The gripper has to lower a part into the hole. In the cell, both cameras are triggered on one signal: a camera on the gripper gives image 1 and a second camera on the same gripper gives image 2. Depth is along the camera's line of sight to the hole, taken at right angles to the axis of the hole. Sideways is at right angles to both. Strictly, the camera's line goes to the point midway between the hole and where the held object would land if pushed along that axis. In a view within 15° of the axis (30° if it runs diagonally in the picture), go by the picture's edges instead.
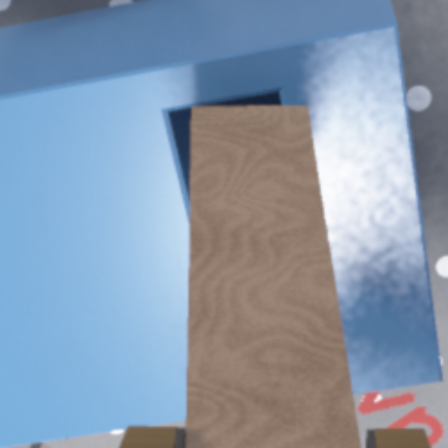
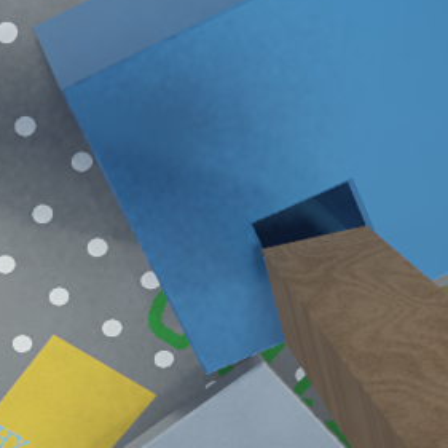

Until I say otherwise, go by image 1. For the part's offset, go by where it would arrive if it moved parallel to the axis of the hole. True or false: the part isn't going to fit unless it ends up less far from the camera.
False
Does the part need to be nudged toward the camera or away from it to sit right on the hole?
Away from it
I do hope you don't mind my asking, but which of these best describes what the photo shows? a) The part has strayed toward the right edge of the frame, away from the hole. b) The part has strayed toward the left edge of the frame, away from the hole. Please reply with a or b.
a
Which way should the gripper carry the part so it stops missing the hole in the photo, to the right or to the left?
It should carry it to the left.
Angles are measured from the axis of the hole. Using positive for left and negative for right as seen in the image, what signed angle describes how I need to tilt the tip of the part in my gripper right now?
-4°
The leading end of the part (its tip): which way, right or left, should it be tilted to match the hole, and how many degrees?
Right, 4°
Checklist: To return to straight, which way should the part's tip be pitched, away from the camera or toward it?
The tip should be pitched 7° away from the camera.
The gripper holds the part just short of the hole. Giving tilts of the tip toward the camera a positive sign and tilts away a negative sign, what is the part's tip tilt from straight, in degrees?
+7°
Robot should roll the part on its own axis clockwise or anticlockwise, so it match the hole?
anticlockwise
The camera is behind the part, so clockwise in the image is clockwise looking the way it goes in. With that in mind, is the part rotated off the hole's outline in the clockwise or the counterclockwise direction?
It's rotated off in the clockwise direction.
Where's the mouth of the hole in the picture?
(234, 157)
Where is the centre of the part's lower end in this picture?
(250, 159)
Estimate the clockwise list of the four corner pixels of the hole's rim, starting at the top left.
(167, 113), (279, 92), (299, 200), (192, 218)
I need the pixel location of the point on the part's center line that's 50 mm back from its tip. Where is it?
(261, 332)
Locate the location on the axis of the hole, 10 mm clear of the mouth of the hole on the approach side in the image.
(231, 178)
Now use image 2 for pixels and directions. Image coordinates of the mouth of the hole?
(319, 245)
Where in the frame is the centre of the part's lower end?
(325, 284)
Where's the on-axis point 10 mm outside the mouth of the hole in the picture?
(343, 271)
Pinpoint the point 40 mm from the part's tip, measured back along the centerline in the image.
(432, 411)
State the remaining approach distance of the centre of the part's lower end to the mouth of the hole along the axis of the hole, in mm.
9 mm
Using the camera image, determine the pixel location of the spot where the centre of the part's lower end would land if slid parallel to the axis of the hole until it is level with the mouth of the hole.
(305, 261)
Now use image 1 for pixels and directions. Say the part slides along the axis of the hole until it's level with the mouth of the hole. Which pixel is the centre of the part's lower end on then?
(252, 142)
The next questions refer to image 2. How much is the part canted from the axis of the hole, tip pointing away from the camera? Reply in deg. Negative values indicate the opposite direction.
8
